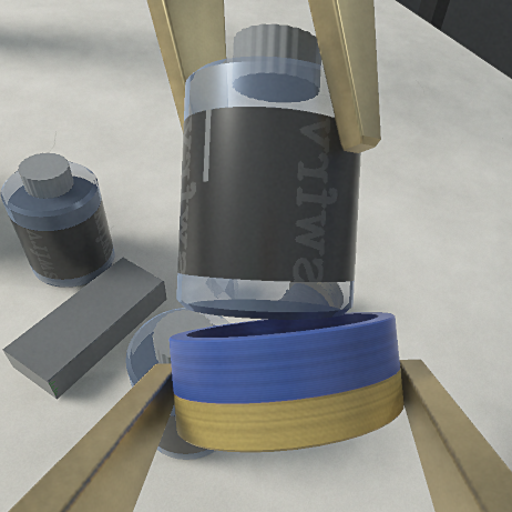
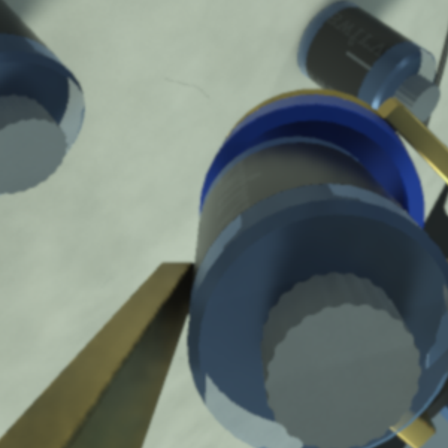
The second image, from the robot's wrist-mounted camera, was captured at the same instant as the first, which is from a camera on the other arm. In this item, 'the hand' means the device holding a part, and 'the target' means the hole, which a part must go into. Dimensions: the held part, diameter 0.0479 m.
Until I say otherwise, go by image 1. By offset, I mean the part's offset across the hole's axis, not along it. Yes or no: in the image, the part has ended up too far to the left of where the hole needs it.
Yes
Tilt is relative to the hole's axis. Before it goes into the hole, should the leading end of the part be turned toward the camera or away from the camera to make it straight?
toward
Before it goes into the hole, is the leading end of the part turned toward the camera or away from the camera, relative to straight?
away
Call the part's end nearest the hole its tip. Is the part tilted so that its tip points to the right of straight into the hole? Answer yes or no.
no
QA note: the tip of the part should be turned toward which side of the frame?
Right
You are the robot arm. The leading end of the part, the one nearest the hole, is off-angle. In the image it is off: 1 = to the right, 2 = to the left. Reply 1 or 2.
2
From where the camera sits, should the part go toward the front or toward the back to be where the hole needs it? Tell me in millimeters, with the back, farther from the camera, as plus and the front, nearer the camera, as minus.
-2.8 mm
